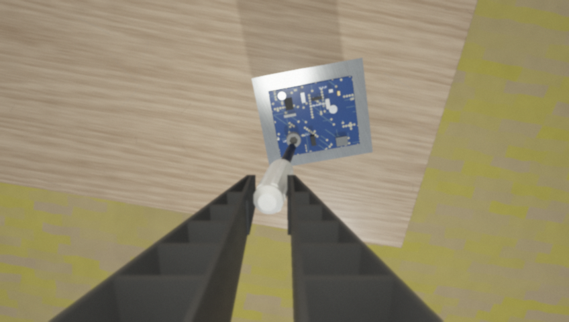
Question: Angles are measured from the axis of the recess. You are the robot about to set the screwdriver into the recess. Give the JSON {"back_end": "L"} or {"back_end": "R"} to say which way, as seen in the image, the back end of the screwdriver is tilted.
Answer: {"back_end": "L"}
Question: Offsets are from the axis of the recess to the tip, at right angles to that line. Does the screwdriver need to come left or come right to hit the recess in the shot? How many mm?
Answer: Right, 1.8 mm
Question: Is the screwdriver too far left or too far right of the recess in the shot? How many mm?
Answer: Left, 1.8 mm
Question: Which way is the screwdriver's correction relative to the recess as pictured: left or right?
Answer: Right
